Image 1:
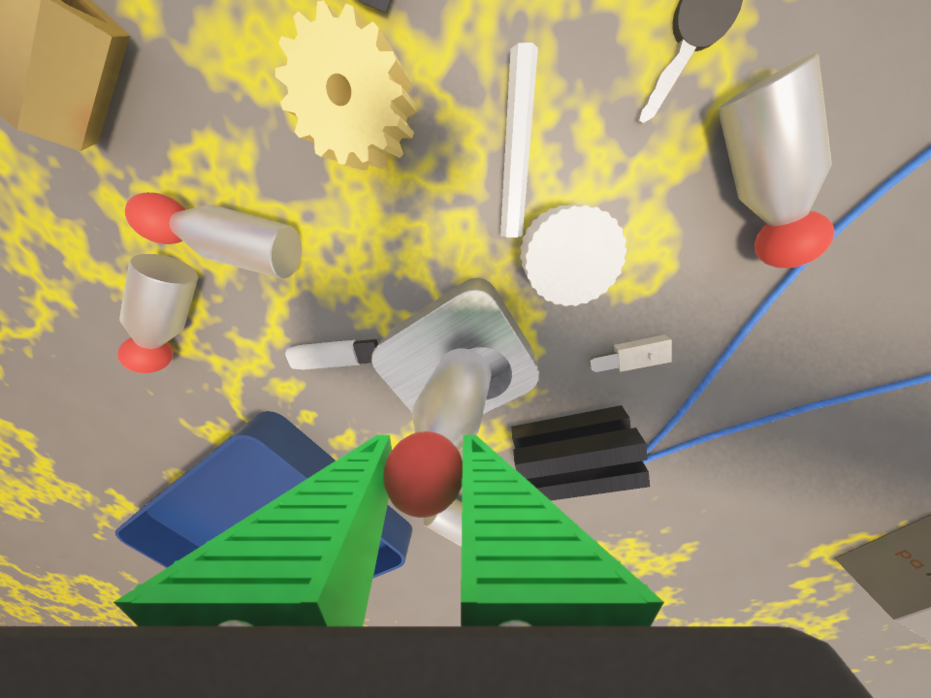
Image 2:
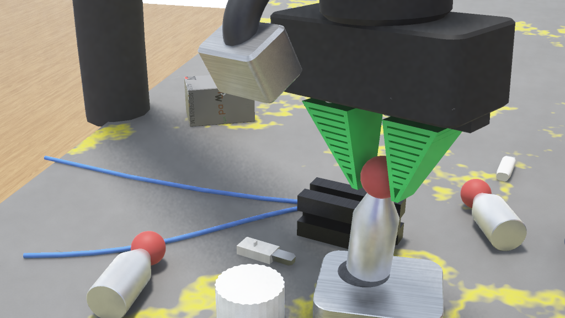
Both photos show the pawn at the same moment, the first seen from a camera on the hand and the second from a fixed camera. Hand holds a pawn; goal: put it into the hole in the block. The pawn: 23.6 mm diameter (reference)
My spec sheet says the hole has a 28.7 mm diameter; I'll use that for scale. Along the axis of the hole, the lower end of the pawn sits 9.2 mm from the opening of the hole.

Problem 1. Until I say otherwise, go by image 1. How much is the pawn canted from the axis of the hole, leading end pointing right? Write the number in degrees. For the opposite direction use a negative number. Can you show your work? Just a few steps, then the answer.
Leading end at [464, 372]
50 mm back along its center line: [431, 453]
If it were straight, that would be at [449, 459]
The difference has a component of 18.5 px left
At about 3.47 px/mm, that's 18.5 / 3.47 = 5.3 mm
Its back end leans asin(5.3 / 50) = 6° that way, so its leading end points right
So: 6
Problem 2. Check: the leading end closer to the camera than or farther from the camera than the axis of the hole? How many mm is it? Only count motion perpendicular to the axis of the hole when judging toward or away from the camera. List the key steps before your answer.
Image 1: leading end at [464, 372], hole at [481, 374]
Image 2: leading end at [368, 267], hole at [363, 272]
Let g be the gap along the axis, d the offset away from image 1's camera, and s the offset to the right in image 1
s ≈ -7.8 mm
In image 1 it looks -0.4 mm out along the axis: 0.51 g + 0.86 d + 0.05 s = -0.4
In image 2 it looks 2.5 mm out along the axis: 0.83 g + 0.42 d + 0.37 s = 2.5
Solving: g = 9.3 mm, d = -5.5 mm
So: Closer, 5.5 mm
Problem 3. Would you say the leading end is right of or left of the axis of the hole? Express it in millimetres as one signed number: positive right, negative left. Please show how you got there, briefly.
Leading end at [464, 372], hole at [481, 374]
Gap along the axis ≈ 9.2 mm
Pushed straight in, it lands at [465, 362]
Its miss has a component of 16.8 px left
Scale that way ≈ 2.14 px/mm
Offset = 16.8 / 2.14 = 7.9 mm
So: -7.9
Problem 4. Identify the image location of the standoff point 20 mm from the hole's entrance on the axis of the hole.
[479, 399]
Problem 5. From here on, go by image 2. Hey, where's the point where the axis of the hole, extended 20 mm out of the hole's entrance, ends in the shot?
[365, 241]
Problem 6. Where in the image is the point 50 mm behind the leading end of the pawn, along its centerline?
[380, 189]
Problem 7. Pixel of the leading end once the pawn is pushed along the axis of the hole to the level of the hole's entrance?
[367, 282]
